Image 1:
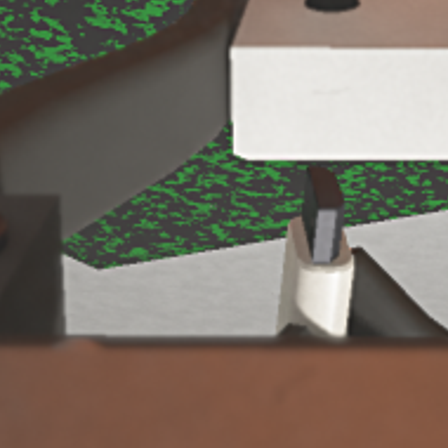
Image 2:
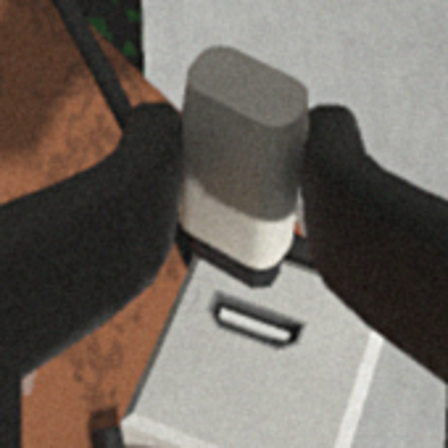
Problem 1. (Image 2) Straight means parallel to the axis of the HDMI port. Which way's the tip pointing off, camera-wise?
Toward the camera.

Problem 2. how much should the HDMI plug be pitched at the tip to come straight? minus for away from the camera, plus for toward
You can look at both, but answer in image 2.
-6°

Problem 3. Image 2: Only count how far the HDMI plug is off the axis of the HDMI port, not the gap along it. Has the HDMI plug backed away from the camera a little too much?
Yes

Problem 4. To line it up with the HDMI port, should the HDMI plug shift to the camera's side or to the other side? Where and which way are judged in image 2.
the camera's side

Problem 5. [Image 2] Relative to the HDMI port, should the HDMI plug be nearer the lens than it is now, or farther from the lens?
Nearer

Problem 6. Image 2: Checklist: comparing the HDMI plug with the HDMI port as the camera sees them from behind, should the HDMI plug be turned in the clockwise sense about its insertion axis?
No

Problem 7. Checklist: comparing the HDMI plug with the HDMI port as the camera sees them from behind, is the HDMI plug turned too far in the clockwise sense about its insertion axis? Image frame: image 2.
Yes

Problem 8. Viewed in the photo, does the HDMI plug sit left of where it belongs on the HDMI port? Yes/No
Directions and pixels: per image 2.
Yes

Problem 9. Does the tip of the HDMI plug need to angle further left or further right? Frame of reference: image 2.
Further right

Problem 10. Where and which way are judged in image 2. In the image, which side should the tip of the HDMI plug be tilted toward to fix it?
Right
